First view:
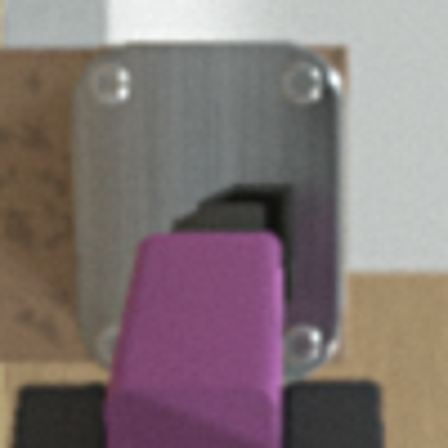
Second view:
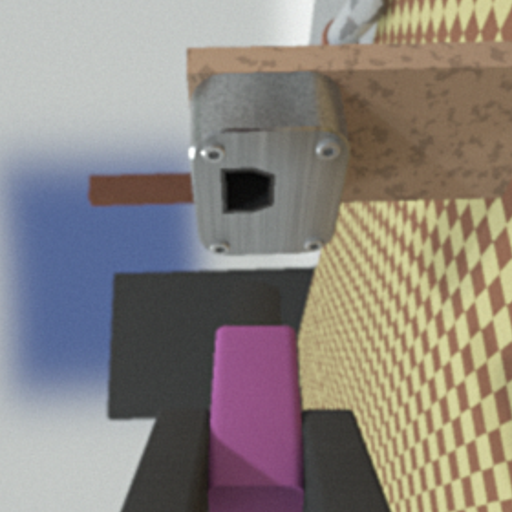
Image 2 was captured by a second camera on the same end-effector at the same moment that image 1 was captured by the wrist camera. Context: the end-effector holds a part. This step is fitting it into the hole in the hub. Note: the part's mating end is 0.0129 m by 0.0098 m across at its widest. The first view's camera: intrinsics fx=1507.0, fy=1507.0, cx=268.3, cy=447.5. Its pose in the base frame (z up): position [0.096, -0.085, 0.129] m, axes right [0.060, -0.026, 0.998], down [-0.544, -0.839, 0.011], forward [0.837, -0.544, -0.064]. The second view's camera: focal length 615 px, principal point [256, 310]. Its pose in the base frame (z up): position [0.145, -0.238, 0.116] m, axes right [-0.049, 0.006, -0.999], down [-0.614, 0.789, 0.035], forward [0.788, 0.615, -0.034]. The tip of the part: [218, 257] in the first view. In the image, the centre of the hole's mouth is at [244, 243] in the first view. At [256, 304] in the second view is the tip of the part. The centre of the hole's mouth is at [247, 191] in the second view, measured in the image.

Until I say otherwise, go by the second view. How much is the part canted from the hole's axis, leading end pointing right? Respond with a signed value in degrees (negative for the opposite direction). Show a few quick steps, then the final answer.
Leading end at [256, 304]
30 mm back along its center line: [256, 416]
If it were straight, that would be at [263, 440]
The difference has a component of 6.2 px left
At about 5.53 px/mm, that's 6.2 / 5.53 = 1.1 mm
Its rear end leans asin(1.1 / 30) = 2° that way, so its leading end points right
So: 2

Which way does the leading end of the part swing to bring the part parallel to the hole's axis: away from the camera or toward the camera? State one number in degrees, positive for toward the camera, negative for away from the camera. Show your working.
If it were straight, the part would be seen about 58° from end-on
It's seen about 41° from end-on
Its rear end leans 58 - 41 = 17° toward the camera, so its leading end points away from the camera
So: 17
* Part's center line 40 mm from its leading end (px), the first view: [200, 430]
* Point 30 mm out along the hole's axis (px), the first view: [223, 263]
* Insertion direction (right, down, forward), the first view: [0.06, -0.21, 0.98]
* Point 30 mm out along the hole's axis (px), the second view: [253, 298]
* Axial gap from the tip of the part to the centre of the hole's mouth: 31.1 mm
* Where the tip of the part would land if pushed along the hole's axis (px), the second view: [249, 193]
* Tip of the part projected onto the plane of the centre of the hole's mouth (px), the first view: [241, 237]
